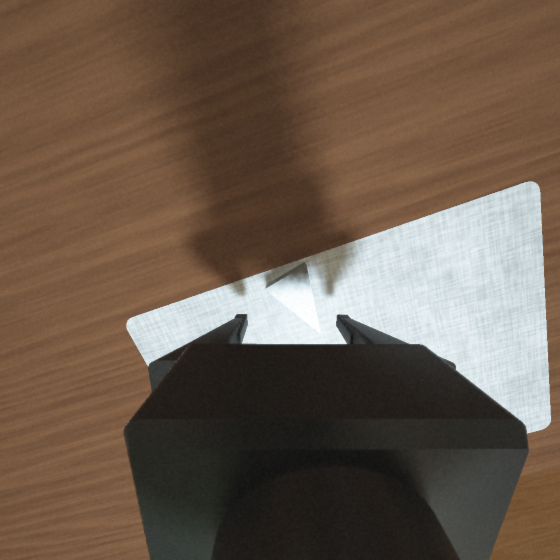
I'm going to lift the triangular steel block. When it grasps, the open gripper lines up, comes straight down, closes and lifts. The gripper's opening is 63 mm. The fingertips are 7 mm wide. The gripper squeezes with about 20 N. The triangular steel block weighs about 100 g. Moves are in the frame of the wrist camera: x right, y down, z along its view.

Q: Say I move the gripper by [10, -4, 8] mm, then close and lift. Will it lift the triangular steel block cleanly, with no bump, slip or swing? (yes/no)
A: no
